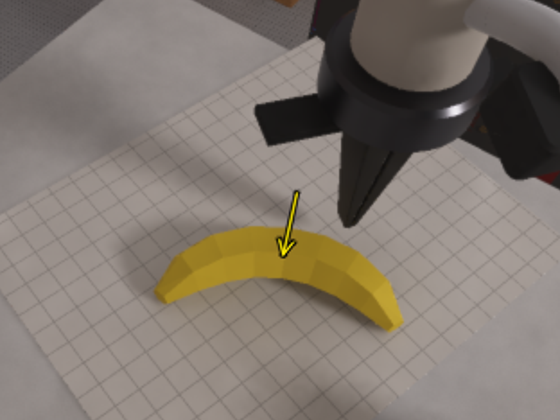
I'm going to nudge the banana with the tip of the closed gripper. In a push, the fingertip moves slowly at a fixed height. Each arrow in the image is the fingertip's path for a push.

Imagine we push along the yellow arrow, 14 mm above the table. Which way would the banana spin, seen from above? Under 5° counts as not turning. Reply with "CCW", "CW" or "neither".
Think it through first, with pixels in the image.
The push goes from (297, 192) to (283, 254).
In the image, it goes mostly down.
The center of mass is at (281, 265).
The push's line passes through the center of mass.
Pushing down, through the center of mass, slides it with almost no turn.
Answer: neither
